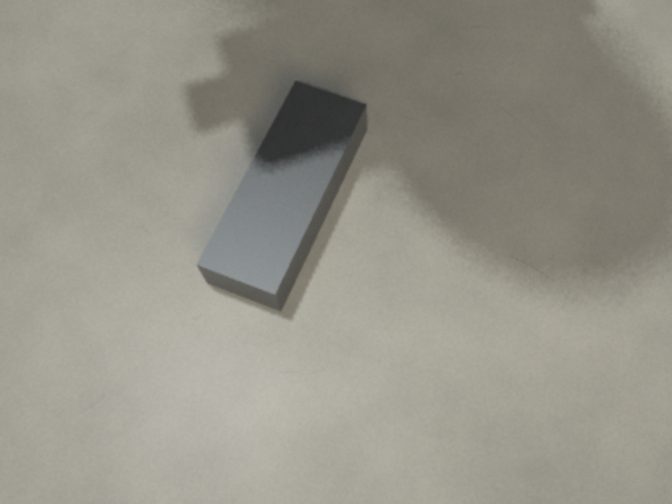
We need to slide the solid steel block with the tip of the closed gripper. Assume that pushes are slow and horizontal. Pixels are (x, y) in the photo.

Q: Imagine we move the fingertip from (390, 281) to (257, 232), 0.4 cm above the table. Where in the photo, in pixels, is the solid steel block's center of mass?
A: (288, 191)

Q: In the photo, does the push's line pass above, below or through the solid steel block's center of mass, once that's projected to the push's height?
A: Below it

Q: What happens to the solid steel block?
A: It slides, and turns clockwise by about 35° (seen from above).
